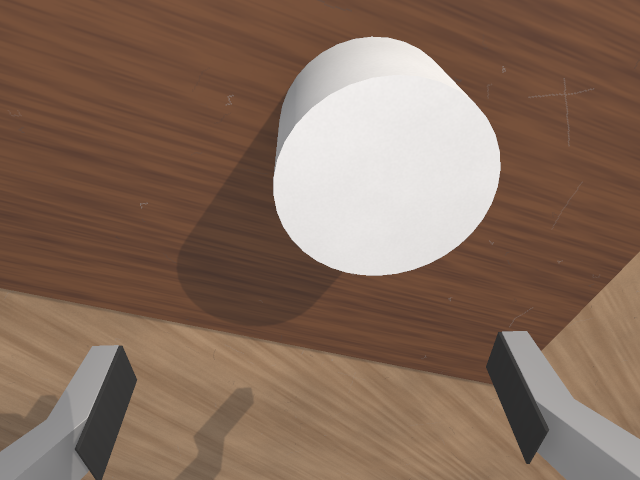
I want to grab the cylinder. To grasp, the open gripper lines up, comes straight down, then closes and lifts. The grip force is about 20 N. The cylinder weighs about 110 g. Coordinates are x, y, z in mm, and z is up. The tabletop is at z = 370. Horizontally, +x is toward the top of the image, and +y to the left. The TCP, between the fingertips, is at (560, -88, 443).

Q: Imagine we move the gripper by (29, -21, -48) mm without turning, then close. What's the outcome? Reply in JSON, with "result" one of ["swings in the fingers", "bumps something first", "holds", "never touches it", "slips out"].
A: {"result": "holds"}

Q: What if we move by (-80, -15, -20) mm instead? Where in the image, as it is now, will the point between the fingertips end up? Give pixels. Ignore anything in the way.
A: (352, 441)

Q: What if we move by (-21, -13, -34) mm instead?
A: (348, 312)

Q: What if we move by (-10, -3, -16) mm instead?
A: (321, 332)

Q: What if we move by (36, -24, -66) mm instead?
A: (379, 116)

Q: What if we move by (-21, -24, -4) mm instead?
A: (395, 389)

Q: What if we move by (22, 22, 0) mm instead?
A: (211, 292)

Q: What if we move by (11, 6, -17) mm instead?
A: (288, 279)

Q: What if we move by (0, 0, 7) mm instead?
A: (313, 380)
